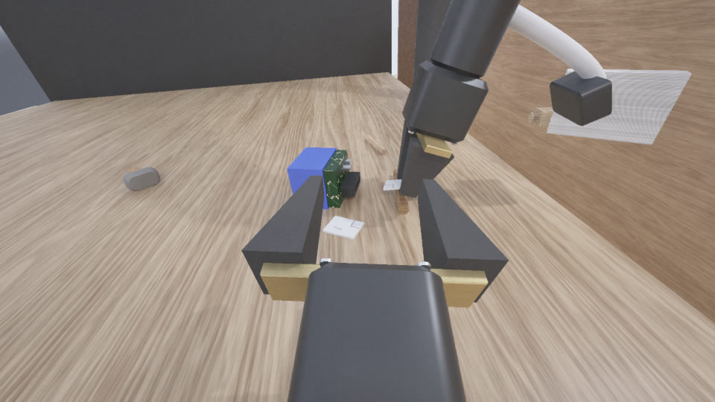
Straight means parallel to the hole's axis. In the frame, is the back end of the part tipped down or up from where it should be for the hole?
up
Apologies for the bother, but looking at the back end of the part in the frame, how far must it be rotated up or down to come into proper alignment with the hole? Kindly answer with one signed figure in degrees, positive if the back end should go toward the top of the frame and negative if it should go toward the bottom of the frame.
-7°
